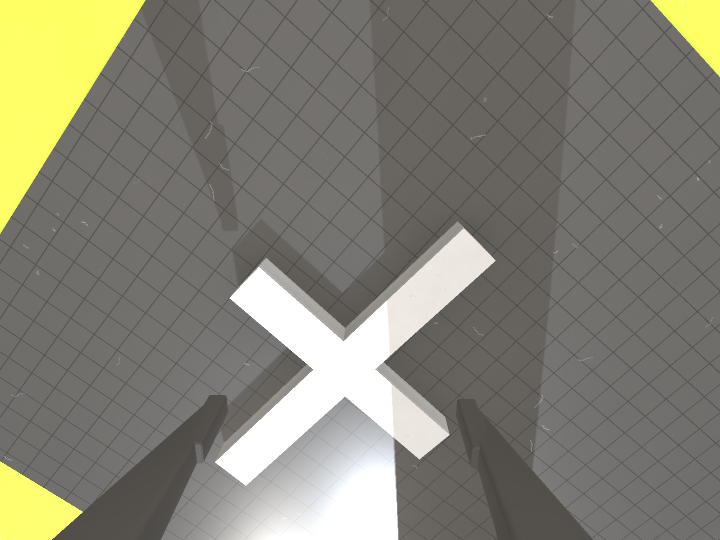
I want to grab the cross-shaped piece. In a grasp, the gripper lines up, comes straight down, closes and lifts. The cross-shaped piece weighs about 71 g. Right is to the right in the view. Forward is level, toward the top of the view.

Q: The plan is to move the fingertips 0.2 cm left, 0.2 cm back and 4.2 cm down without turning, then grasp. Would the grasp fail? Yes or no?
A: No

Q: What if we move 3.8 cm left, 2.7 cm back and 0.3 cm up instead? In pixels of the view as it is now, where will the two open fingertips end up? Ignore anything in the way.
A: (136, 465) and (356, 469)

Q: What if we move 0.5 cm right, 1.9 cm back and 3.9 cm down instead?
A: (263, 391) and (449, 394)

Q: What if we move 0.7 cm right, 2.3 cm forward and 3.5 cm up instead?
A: (211, 404) and (503, 409)

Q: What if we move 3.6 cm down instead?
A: (250, 359) and (442, 362)

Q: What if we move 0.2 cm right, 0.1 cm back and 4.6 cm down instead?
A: (260, 351) and (444, 354)

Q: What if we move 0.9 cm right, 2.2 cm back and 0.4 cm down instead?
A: (256, 445) and (472, 449)

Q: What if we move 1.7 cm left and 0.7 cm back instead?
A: (185, 417) and (411, 421)
